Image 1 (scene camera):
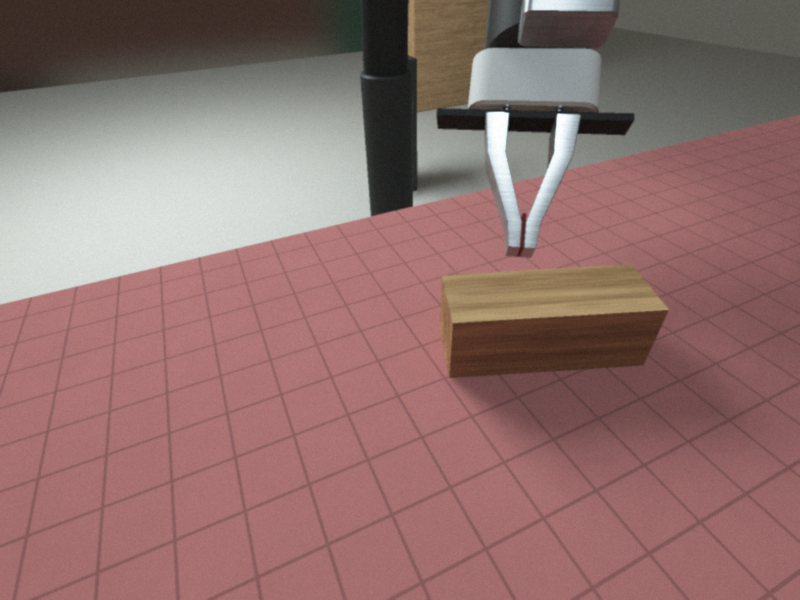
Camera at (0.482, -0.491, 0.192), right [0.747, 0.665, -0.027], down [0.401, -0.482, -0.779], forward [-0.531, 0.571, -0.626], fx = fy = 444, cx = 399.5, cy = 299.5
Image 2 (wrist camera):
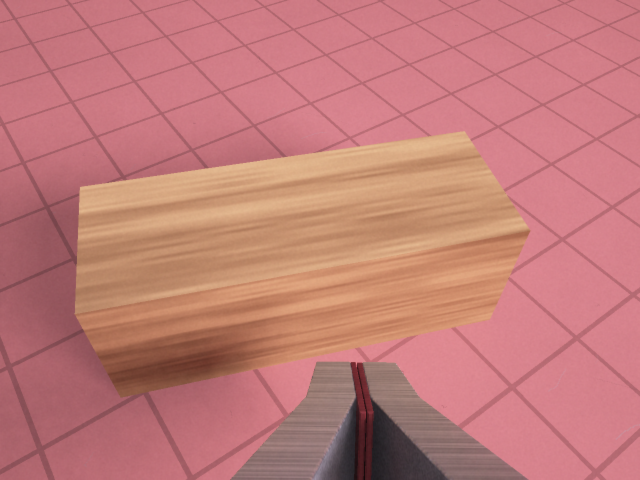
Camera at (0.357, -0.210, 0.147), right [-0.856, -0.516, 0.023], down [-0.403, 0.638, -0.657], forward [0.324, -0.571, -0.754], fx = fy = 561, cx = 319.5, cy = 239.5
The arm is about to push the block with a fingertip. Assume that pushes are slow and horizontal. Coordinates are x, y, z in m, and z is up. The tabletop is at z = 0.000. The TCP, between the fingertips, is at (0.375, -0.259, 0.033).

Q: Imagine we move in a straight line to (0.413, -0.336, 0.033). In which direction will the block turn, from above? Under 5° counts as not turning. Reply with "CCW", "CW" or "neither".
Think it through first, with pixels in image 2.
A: The push goes from (354, 408) to (366, 150).
In image 2, it goes mostly up.
The center of mass is at (300, 258). Projected to the push's height, it's at (300, 229).
The push's line passes right of the center of mass.
Pushing up, right of the center of mass, turns it counterclockwise.
Answer: CCW
